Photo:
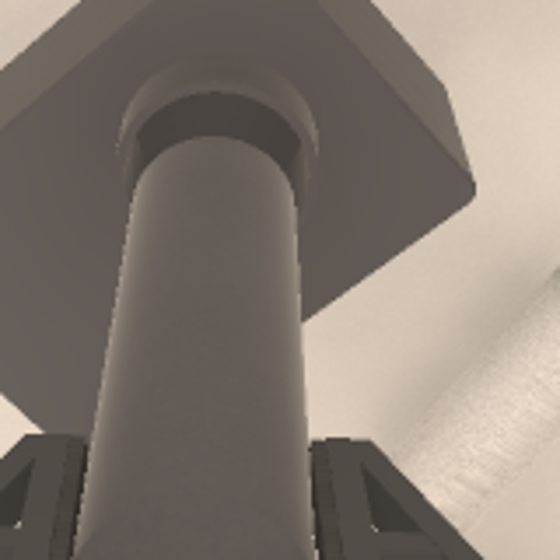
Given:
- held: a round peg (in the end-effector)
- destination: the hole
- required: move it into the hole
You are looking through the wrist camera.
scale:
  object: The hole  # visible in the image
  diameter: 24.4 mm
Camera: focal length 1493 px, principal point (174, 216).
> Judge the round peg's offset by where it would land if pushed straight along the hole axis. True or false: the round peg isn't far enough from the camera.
True
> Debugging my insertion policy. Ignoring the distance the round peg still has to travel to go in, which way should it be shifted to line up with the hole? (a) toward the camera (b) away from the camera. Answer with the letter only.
b
